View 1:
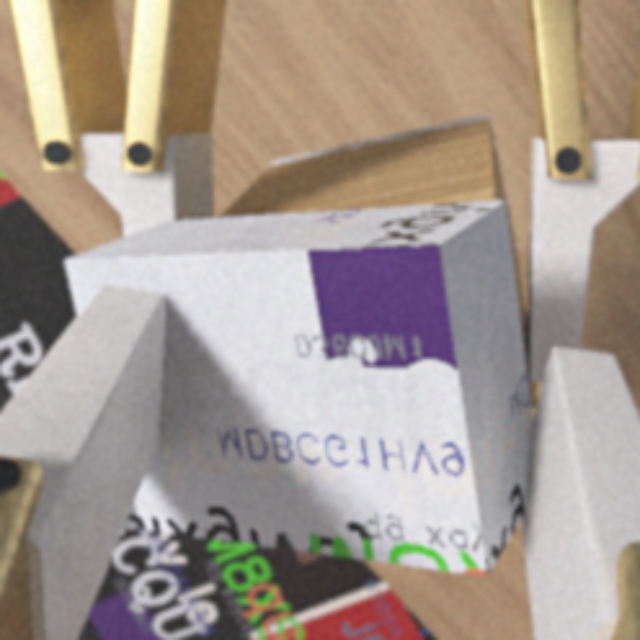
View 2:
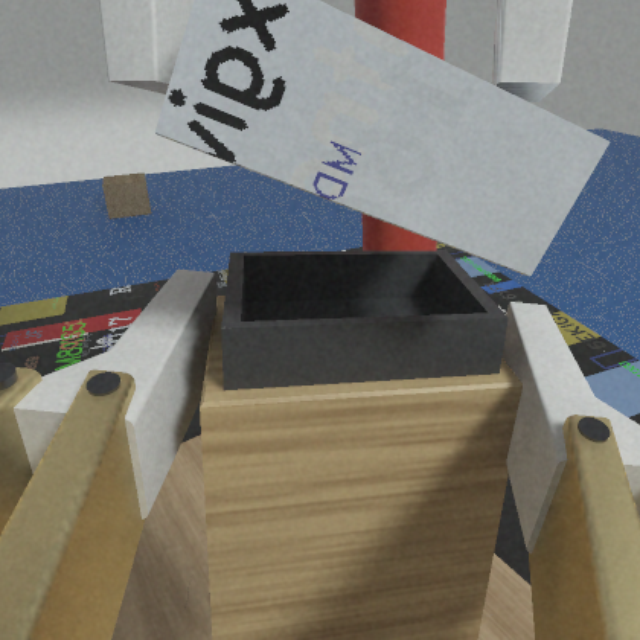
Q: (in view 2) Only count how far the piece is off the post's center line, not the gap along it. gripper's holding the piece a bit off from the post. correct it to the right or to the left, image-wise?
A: to the right

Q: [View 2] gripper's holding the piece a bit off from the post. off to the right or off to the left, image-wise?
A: to the left

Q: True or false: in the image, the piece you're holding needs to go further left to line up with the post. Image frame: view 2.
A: False

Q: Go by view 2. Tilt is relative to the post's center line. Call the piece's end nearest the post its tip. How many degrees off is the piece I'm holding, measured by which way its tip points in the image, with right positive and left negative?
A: -20°

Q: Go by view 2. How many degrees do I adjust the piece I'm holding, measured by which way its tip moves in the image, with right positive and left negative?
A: 20°

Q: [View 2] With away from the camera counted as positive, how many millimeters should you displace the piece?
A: 12.3 mm

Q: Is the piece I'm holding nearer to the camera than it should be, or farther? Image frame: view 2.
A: It's nearer than it should be.

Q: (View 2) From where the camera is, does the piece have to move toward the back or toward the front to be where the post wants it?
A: back
